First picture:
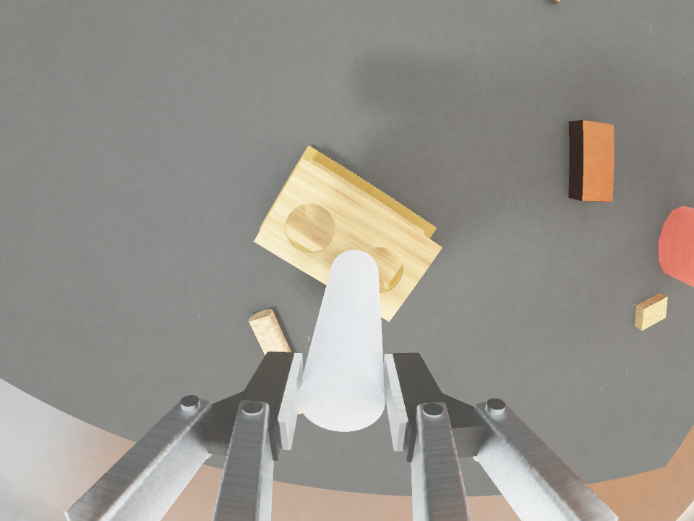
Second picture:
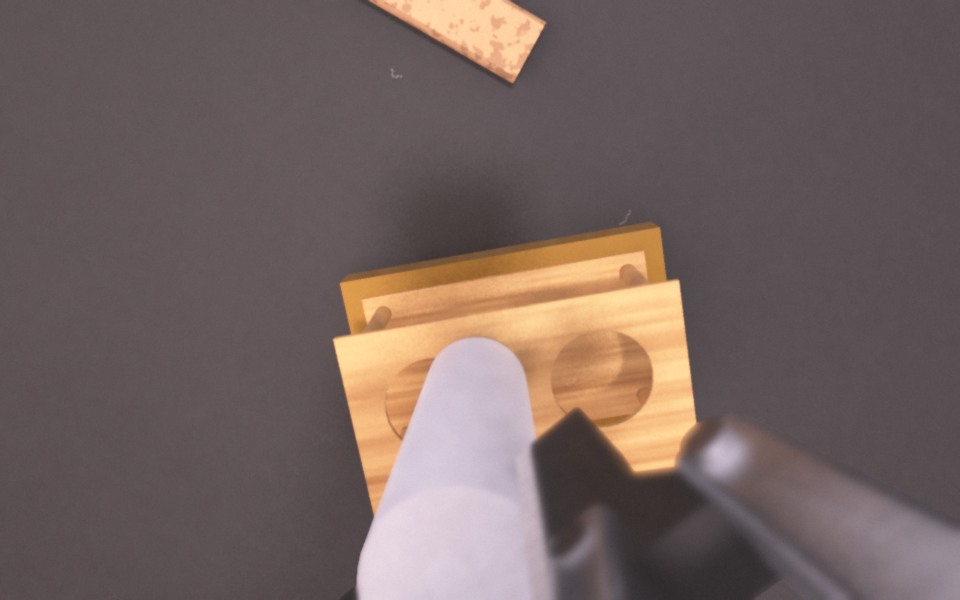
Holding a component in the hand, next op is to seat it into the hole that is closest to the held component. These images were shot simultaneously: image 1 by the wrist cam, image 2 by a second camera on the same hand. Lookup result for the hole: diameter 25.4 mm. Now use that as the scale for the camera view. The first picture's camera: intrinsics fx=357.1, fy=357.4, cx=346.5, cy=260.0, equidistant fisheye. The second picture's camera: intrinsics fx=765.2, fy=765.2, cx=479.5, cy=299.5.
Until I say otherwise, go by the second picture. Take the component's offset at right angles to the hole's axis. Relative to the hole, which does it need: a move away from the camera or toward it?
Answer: away
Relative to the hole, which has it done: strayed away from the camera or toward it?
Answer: toward
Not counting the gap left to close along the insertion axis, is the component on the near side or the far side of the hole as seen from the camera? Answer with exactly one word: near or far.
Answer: near
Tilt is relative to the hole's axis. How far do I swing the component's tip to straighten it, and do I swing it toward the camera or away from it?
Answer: 5.4°, toward the camera
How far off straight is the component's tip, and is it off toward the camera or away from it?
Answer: 5.4°, away from the camera
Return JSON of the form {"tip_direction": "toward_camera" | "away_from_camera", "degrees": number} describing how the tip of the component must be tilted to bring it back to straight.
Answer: {"tip_direction": "toward_camera", "degrees": 5.4}
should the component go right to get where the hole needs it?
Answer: no
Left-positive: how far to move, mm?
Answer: 9.3 mm
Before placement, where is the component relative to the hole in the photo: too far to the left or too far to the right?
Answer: It's too far to the right.
